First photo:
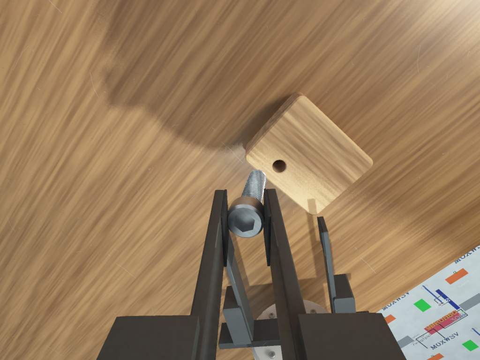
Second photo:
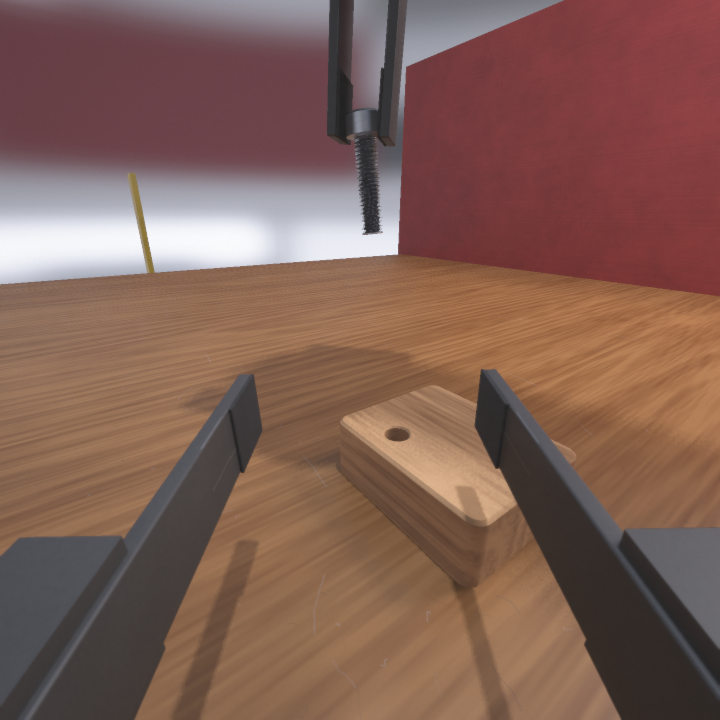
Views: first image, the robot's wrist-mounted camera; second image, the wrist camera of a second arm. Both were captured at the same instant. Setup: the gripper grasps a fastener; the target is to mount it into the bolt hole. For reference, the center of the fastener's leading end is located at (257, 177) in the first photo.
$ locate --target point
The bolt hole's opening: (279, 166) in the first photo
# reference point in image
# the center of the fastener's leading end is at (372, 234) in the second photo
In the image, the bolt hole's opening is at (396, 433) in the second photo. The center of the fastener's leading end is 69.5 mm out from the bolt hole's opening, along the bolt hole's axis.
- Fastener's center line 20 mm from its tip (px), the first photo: (251, 197)
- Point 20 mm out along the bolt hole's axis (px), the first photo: (281, 178)
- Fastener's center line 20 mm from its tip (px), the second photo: (367, 173)
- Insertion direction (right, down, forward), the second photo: [-0.01, 0.93, 0.37]
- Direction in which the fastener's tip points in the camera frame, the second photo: [0.10, 0.94, 0.34]
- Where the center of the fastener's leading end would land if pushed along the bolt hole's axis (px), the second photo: (369, 403)
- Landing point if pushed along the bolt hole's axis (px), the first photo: (258, 136)
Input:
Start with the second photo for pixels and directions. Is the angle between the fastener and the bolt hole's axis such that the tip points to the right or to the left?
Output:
Right
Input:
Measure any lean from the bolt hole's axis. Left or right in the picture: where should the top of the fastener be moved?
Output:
Right
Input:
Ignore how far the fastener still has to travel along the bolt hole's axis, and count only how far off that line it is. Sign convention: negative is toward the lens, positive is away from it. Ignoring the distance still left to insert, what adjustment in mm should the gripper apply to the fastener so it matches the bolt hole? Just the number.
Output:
-22.8
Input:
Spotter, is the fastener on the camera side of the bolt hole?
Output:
No
